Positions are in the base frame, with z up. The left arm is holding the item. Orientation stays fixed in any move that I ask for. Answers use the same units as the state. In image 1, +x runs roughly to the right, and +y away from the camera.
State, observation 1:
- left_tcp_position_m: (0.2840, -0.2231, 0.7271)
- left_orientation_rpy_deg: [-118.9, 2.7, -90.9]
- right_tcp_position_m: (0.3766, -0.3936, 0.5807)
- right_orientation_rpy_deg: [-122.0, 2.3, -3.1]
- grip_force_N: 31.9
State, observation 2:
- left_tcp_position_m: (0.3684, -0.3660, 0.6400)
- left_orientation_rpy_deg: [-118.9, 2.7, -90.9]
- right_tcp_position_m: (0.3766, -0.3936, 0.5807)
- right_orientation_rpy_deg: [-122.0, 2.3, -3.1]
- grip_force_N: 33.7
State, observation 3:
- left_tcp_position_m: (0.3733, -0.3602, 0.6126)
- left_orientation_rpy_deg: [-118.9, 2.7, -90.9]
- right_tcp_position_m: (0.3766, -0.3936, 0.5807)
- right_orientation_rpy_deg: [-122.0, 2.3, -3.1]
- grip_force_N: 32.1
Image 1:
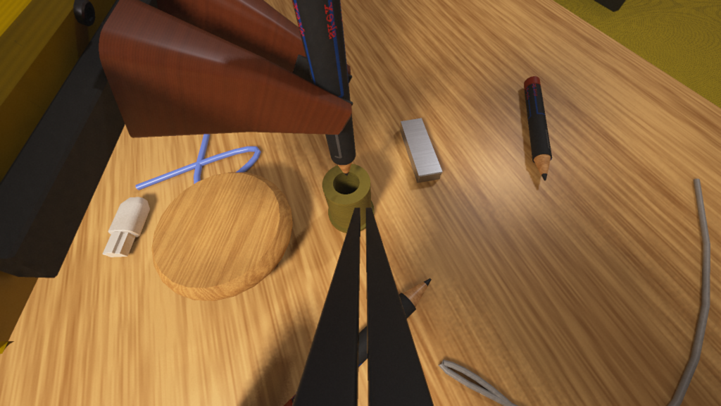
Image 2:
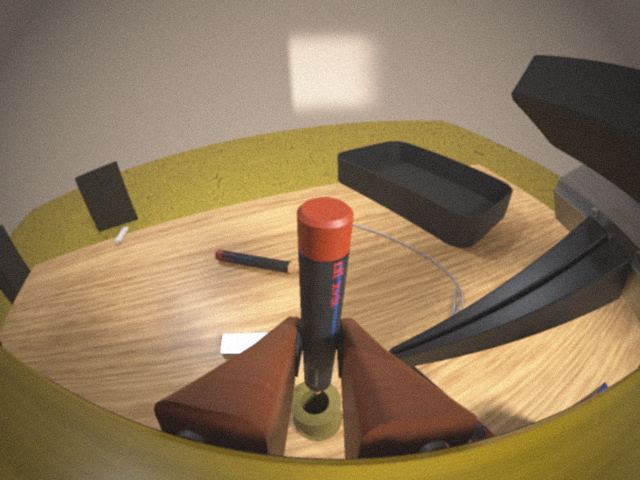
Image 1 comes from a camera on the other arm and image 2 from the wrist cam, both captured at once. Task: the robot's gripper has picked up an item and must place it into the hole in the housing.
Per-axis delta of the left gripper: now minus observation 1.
(0.0893, -0.1371, -0.1145)

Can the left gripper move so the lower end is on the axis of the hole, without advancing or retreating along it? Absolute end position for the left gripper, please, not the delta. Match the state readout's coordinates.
(0.3720, -0.3586, 0.6126)

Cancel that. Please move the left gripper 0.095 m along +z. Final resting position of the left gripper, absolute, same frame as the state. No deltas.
(0.3733, -0.3602, 0.7076)
